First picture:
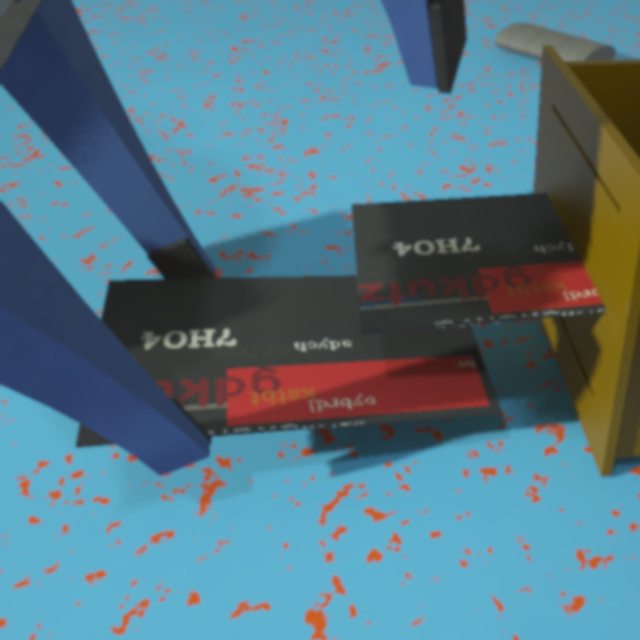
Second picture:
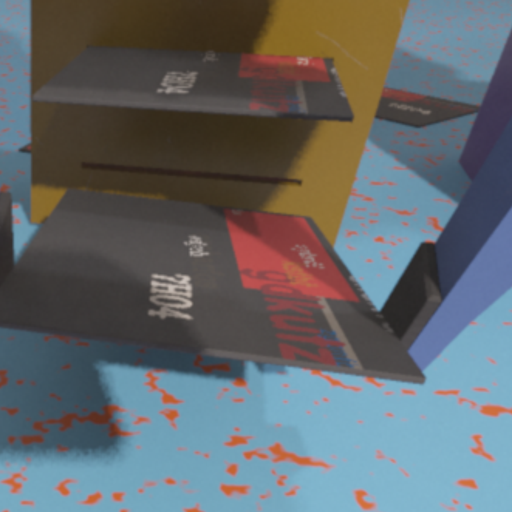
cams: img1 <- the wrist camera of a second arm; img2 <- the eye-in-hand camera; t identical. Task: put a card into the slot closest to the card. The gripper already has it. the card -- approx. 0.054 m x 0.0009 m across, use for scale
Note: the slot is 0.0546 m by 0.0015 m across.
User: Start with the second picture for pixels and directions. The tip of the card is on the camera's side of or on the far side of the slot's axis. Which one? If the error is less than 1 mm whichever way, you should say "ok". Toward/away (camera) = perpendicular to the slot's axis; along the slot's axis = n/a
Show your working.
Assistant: The second picture: tip at (187, 204), slot at (188, 173)
The first picture: tip at (474, 336), slot at (564, 325)
Let g be the gap along the axis, d the offset away from the second picture's camera, and s the offset to the right in the second picture
s ≈ 1.5 mm
In the second picture it looks 5.8 mm out along the axis: 0.27 g + 0.96 d - 0.01 s = 5.8
In the first picture it looks 22.9 mm out along the axis: 0.97 g + 0.18 d - 0.18 s = 22.9
Solving: g = 24.0 mm, d = -0.7 mm
Final answer: ok

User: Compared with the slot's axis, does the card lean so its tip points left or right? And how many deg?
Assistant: Left, 3°

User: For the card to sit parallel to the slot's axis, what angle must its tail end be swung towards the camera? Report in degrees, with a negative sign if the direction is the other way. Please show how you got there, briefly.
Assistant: Tip at (187, 204)
50 mm back along its center line: (191, 267)
If it were straight, that would be at (163, 301)
The difference has a component of 37.9 px towards the camera
At about 5.9 px/mm, that's 37.9 / 5.9 = 6.4 mm
Its tail end leans asin(6.4 / 50) = 7° that way, so its tip points away from the camera
Final answer: -7

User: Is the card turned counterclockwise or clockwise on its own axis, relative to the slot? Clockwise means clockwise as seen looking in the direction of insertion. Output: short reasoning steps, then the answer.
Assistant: Across its tip, its midline runs from (73, 191) to (303, 218)
Matched to the slot, that would run from (73, 196) to (305, 212)
So it's rolled about 3° clockwise
Final answer: Clockwise

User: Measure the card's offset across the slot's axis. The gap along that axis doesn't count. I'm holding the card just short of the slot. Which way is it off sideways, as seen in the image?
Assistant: Right.

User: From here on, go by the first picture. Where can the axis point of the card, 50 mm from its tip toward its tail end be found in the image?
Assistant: (267, 345)

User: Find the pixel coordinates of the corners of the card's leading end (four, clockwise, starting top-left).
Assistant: (453, 276), (500, 406), (499, 409), (452, 278)

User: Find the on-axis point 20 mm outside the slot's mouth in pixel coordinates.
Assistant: (489, 332)

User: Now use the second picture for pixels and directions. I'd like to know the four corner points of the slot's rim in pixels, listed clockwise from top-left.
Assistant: (84, 162), (299, 179), (297, 186), (84, 168)

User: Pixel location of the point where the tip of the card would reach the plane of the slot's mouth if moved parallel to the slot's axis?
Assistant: (195, 172)

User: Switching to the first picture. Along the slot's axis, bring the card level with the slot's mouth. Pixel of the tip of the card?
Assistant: (565, 327)

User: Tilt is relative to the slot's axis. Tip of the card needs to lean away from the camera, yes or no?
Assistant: No
